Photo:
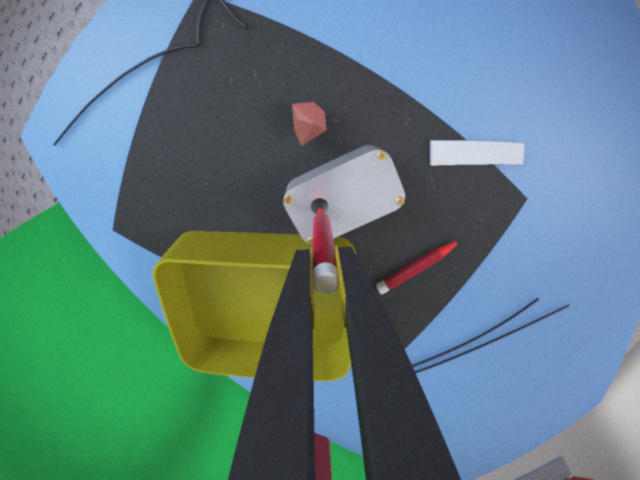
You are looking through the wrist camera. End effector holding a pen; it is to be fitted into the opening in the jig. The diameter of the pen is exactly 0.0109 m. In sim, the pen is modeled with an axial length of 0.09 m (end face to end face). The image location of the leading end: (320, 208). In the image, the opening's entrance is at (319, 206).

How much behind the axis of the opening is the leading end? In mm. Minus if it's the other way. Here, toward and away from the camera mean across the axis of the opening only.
+0.6

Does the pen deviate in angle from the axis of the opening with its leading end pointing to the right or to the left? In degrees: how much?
0°

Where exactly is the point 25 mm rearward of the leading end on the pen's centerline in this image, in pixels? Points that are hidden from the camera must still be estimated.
(321, 221)

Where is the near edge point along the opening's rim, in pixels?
(318, 197)

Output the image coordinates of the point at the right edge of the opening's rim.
(328, 205)

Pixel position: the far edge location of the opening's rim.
(320, 214)

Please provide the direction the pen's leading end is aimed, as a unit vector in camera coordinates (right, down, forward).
[-0.02, -0.44, 0.90]

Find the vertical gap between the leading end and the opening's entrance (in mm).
1.4

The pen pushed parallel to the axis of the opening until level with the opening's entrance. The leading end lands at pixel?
(320, 207)

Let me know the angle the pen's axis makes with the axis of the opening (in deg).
0

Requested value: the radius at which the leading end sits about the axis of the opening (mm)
0.8
